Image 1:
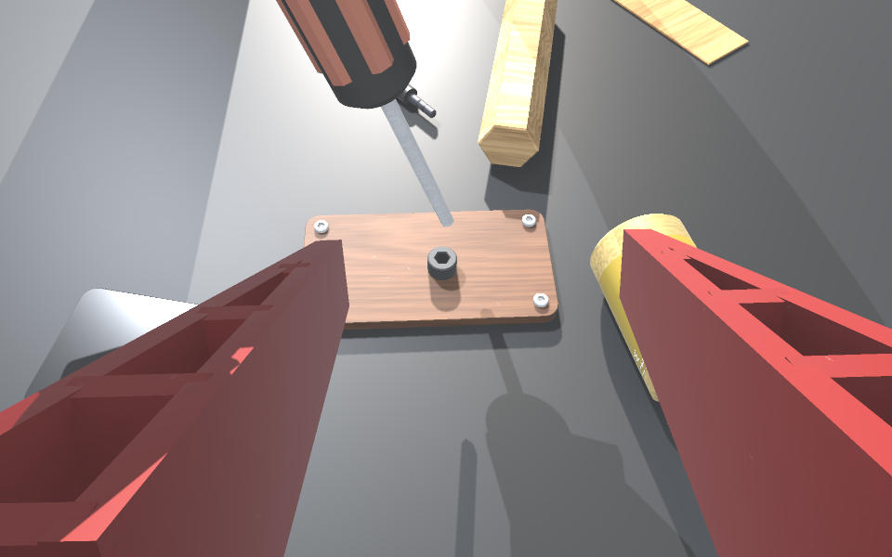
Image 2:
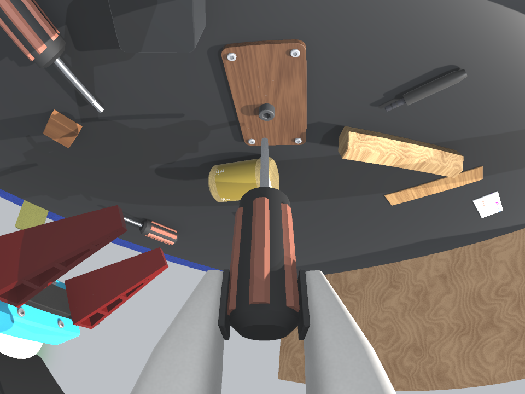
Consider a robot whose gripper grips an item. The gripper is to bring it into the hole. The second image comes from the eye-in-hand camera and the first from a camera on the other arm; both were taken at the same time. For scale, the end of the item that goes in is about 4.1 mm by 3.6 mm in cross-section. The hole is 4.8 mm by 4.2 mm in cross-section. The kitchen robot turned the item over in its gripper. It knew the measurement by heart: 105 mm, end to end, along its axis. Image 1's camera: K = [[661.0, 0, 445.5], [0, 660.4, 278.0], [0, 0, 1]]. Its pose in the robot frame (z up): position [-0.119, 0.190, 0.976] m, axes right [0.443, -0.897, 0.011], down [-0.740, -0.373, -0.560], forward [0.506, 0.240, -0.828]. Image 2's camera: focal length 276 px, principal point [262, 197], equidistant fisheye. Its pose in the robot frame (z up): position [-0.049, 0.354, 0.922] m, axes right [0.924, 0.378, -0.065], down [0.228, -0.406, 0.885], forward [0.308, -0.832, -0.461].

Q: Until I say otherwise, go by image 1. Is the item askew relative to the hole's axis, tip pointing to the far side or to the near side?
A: Near side

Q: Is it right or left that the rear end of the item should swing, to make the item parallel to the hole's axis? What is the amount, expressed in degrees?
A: 19.9° right
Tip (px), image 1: [448, 222]
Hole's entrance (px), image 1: [442, 257]
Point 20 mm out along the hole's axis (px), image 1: [442, 217]
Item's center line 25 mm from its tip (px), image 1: [417, 161]
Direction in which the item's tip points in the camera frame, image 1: [0.33, 0.59, 0.74]
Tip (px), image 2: [264, 140]
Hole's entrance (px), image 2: [266, 115]
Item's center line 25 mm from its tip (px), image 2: [264, 166]
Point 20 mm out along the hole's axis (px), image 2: [264, 142]
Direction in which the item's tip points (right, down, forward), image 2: [0.01, -0.67, 0.74]
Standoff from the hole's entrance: 17.5 mm
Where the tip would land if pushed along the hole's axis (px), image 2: [266, 117]
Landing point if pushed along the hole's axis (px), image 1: [447, 257]
